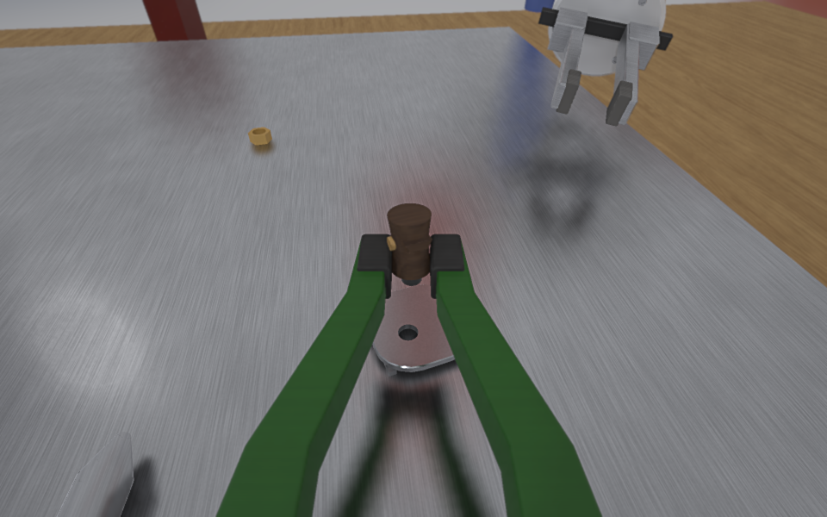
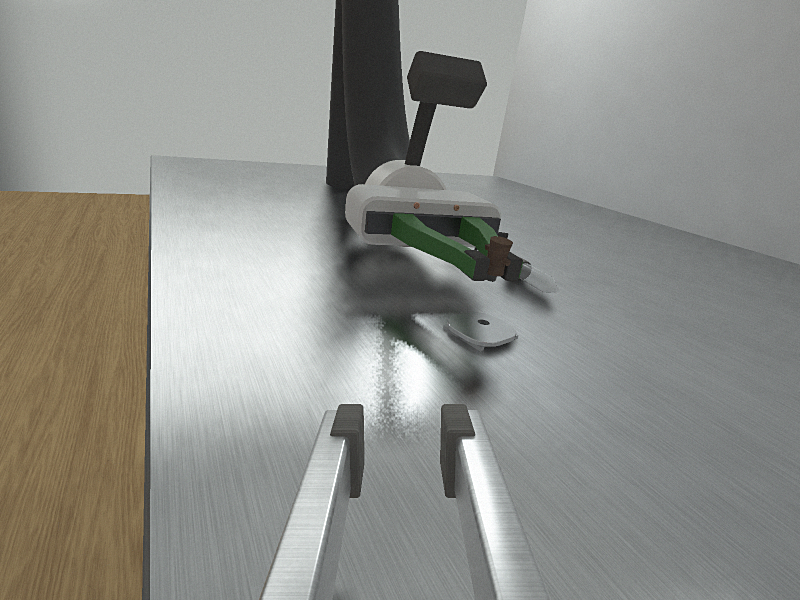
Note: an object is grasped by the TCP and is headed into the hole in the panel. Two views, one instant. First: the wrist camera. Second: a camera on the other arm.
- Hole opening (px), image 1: (408, 332)
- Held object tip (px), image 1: (411, 279)
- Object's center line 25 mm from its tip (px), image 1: (409, 216)
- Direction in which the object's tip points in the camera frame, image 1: [0.03, 0.80, 0.60]
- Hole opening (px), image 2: (483, 322)
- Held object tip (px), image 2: (490, 279)
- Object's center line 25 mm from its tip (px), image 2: (501, 241)
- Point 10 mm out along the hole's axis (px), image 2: (486, 308)
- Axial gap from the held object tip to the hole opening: 29.3 mm
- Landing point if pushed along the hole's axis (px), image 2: (481, 321)
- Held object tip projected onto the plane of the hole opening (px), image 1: (411, 333)
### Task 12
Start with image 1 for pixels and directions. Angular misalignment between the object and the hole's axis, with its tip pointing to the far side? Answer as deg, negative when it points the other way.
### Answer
-5
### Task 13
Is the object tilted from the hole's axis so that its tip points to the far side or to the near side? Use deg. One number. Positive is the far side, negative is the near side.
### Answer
-5
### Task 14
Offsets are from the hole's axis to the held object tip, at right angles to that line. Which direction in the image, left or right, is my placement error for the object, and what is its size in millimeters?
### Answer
Right, 1.4 mm
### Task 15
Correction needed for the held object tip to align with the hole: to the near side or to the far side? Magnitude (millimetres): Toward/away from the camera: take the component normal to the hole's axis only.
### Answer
Far side, 0.8 mm
